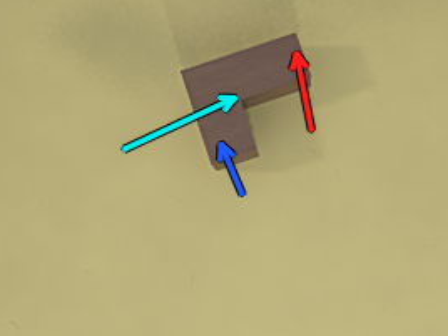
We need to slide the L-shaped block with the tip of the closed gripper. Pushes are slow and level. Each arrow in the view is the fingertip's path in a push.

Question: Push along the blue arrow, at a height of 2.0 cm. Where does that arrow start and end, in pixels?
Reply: From (242, 193) to (221, 144)

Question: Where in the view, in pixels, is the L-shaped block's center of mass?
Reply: (241, 96)

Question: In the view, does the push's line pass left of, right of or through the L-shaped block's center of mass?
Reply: Left of it

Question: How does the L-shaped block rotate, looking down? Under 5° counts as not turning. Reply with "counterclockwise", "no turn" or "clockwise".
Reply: clockwise
